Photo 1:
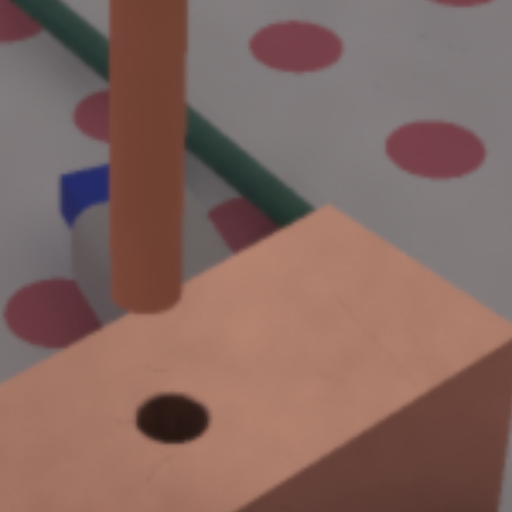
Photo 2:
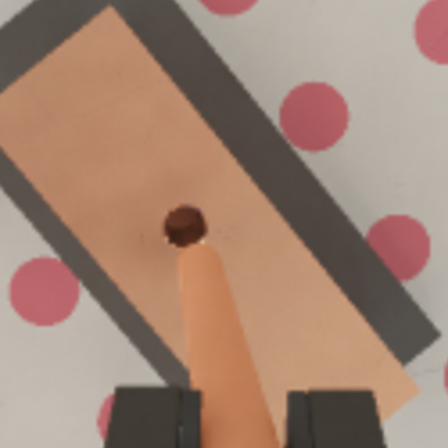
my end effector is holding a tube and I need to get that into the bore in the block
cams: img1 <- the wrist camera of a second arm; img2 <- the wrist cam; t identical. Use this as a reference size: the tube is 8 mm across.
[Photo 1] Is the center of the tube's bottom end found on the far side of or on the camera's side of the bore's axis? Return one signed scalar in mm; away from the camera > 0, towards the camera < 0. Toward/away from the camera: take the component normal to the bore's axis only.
-1.5
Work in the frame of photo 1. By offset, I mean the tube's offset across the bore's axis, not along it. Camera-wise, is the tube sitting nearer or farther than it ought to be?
nearer
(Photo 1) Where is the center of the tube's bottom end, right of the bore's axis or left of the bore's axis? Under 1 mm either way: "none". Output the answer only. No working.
Left
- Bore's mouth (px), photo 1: [172, 417]
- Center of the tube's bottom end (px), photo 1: [145, 292]
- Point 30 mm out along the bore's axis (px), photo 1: [176, 216]
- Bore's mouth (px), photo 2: [185, 227]
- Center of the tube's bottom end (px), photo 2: [199, 265]
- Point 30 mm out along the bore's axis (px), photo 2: [196, 257]
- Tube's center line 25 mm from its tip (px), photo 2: [206, 297]
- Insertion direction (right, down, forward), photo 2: [-0.08, -0.09, 0.99]
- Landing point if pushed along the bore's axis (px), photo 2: [191, 244]
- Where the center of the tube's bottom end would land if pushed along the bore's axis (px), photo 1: [144, 425]
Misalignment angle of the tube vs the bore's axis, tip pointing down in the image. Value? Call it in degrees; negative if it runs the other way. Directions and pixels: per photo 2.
0
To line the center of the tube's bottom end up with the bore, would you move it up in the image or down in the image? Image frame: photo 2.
Up
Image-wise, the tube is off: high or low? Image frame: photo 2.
Low
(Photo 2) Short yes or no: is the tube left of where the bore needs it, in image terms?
No
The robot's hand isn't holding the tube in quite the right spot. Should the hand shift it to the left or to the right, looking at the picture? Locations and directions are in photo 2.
It should shift it to the left.
